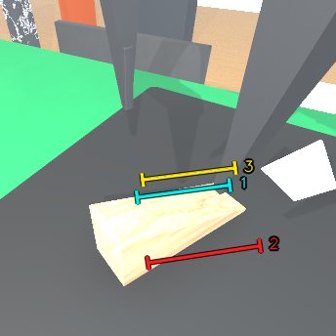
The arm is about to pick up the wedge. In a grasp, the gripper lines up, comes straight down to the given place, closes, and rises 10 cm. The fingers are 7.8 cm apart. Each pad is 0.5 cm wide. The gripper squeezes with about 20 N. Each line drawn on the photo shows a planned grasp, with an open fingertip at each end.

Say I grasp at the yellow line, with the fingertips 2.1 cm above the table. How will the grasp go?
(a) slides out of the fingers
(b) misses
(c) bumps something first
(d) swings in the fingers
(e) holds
b
